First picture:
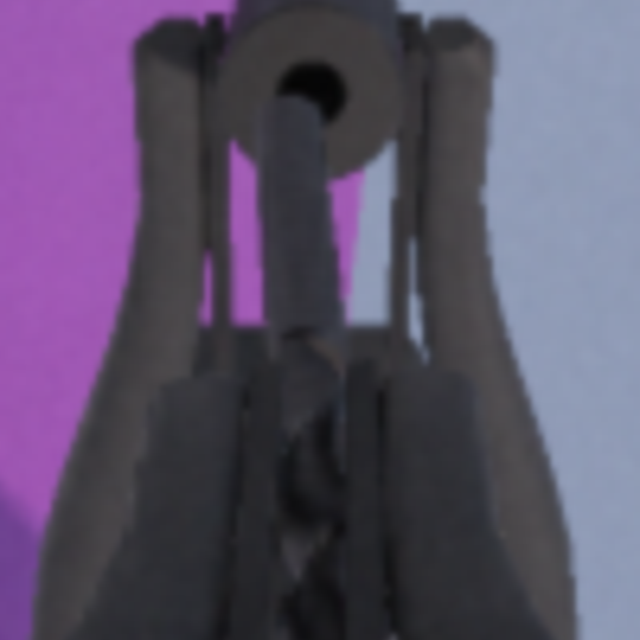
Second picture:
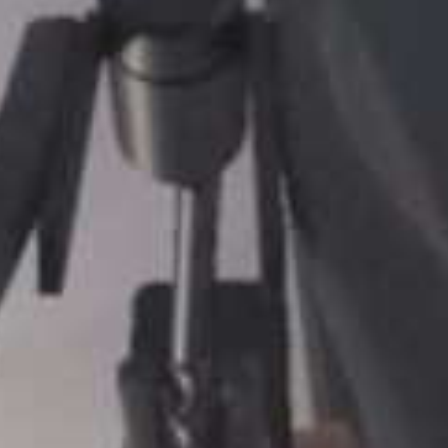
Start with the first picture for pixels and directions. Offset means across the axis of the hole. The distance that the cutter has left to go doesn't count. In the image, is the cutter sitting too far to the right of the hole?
No

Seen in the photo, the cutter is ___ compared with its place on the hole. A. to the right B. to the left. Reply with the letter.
B

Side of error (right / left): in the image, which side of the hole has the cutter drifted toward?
Left

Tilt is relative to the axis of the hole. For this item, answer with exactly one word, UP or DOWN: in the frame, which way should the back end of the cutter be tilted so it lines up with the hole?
UP

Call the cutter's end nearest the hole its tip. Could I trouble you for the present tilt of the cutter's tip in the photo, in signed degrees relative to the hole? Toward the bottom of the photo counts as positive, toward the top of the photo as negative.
-11°

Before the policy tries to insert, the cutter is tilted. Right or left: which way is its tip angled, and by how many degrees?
Left, 3 degrees

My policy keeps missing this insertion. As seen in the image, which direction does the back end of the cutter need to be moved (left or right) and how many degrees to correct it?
Left, 3 degrees

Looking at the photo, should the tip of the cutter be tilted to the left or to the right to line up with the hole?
To the right.
